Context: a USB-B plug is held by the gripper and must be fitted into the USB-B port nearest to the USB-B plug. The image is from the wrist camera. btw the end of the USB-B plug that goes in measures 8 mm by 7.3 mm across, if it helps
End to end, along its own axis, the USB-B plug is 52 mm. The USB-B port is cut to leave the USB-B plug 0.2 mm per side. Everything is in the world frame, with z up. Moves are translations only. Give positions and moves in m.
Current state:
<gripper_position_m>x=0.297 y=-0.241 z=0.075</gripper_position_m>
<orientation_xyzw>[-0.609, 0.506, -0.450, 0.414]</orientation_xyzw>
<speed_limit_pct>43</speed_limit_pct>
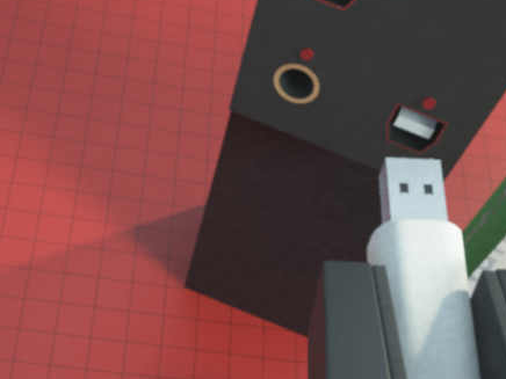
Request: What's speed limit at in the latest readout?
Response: 43%
